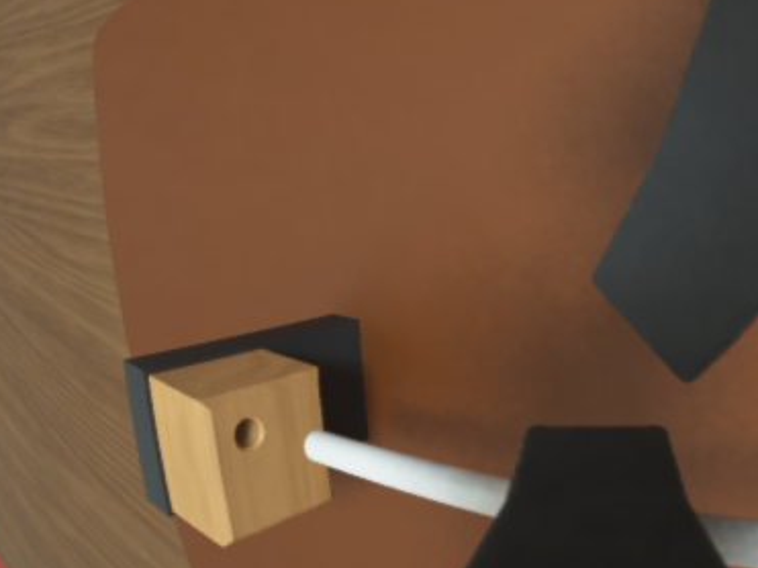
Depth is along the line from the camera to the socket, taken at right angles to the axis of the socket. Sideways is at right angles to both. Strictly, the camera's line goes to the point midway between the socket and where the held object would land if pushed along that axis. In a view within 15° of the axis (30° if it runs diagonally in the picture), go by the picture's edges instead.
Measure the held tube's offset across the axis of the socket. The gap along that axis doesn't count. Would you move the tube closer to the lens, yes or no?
Yes
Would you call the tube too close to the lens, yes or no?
No
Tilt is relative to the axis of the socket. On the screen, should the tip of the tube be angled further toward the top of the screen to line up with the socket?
Yes
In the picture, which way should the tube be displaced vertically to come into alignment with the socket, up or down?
Down
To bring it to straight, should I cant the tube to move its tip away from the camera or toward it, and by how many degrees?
Tip toward the camera, 8°
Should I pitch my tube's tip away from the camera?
No.
